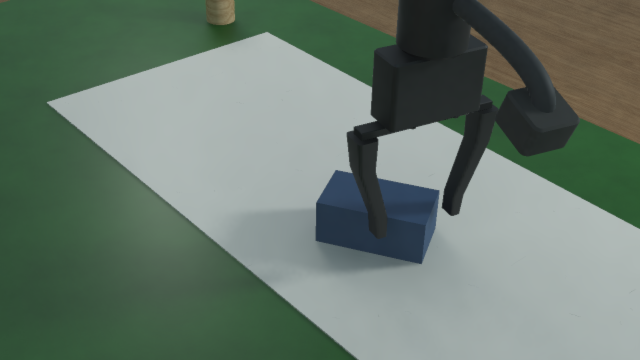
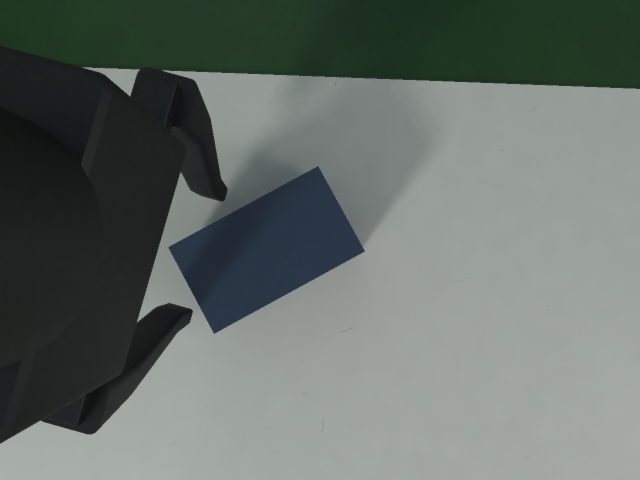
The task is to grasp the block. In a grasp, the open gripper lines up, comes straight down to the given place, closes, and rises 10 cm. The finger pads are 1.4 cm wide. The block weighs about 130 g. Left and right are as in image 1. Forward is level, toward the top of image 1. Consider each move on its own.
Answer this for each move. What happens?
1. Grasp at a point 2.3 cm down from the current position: It slips out as the fingers close.
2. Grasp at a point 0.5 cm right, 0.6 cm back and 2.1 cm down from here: It slips out as the fingers close.
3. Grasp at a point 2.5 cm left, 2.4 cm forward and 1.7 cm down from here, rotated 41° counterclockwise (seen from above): It's held firmly, and lifts cleanly.
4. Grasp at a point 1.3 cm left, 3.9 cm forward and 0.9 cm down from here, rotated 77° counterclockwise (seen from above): A finger hits the block on the way in.
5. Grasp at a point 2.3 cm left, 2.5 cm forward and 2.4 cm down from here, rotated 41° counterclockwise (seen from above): It's held firmly, and lifts cleanly.
